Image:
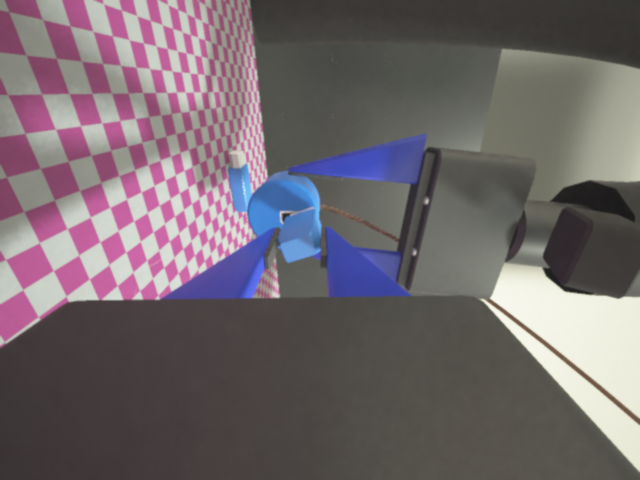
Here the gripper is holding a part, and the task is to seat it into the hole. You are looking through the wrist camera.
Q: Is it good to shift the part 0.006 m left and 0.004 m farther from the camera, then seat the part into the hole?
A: Not yet. Turn the part 17 deg clockwise, as seen from its back end. Then make that move, and push it straight in.
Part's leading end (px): (304, 216)
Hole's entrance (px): (294, 219)
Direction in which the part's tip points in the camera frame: [0.01, -0.36, 0.93]
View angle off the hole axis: 18 deg
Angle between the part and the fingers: 0 deg
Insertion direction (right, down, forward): [0.01, -0.36, 0.93]
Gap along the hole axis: 0.001 m
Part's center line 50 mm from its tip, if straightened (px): (298, 249)
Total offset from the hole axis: 0.007 m
